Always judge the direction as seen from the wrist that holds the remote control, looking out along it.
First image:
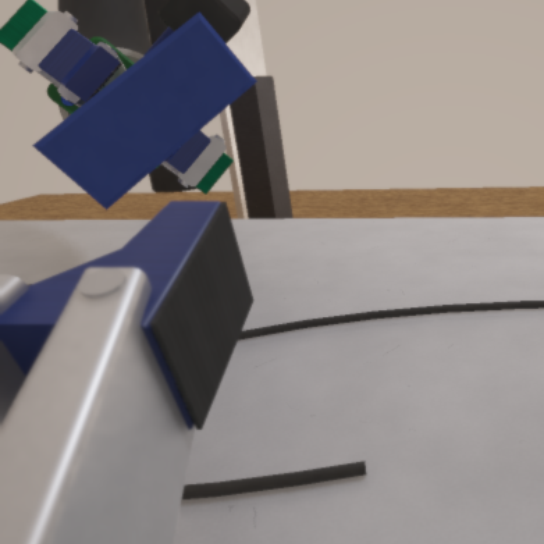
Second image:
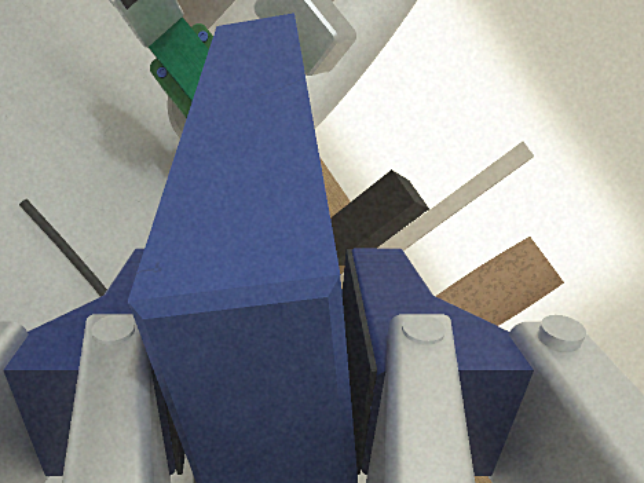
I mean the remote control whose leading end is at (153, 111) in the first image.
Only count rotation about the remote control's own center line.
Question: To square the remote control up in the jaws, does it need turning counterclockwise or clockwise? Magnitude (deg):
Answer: clockwise, 9°
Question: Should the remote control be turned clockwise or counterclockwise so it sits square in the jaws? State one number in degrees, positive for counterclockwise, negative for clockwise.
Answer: -9
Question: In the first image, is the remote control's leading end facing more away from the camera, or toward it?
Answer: toward
